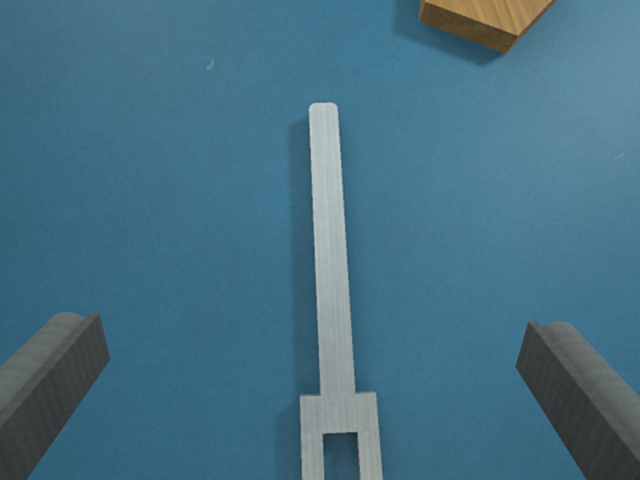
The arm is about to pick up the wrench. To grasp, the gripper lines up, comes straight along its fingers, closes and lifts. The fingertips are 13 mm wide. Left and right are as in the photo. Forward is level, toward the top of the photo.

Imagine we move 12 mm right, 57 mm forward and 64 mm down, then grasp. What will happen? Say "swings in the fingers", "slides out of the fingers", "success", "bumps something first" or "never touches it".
never touches it
